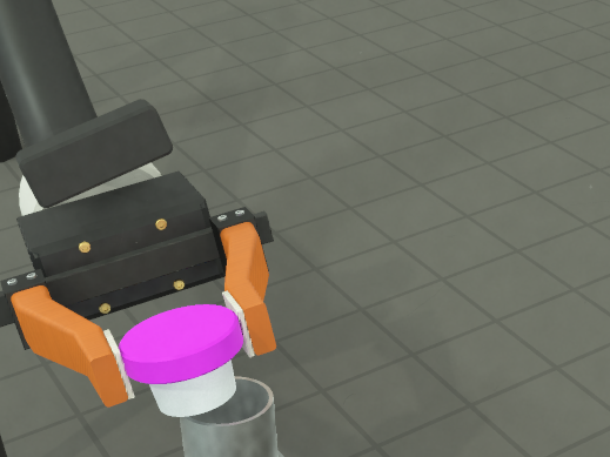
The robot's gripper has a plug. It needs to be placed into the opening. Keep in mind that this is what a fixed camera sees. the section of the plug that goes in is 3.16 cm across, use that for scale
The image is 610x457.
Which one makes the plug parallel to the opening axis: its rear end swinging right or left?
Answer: Right
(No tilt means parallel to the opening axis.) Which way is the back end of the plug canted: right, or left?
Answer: It's canted left.
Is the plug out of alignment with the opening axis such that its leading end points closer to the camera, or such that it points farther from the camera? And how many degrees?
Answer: 4° closer
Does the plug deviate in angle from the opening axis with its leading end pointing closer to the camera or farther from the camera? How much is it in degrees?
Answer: 4° closer
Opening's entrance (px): [225, 400]
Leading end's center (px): [197, 396]
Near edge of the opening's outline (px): [228, 423]
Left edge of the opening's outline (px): [182, 405]
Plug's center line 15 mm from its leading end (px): [187, 361]
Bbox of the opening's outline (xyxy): [182, 378, 268, 423]
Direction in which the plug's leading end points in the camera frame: [0.16, 0.88, 0.44]
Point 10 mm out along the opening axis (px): [223, 377]
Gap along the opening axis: 3 mm
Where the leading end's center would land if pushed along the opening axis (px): [198, 402]
